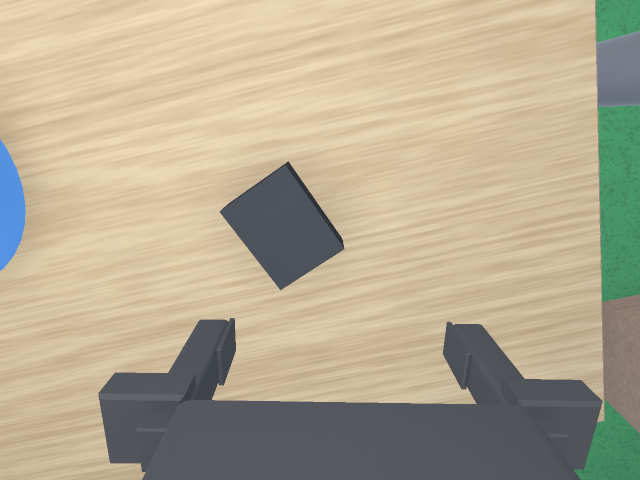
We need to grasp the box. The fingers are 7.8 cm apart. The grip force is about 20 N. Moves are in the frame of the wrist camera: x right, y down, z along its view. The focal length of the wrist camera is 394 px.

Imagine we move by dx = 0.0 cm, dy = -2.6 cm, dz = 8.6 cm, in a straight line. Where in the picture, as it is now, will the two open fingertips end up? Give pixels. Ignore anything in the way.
(266, 254) and (397, 257)

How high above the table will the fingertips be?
6.6 cm

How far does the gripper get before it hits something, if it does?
All the way

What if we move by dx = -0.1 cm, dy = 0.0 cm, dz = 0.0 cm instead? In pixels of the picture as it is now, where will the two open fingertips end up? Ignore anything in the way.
(233, 334) and (441, 337)

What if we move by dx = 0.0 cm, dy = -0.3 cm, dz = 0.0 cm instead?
(235, 327) and (444, 330)

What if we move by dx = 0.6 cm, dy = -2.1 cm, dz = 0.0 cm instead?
(252, 278) and (461, 282)

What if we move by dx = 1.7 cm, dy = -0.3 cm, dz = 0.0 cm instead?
(282, 326) and (491, 329)

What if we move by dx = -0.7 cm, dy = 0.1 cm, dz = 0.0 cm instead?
(216, 337) and (425, 340)

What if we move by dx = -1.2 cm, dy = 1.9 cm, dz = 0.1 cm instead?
(203, 383) and (412, 387)

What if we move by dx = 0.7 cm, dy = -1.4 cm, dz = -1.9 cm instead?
(244, 305) and (484, 309)
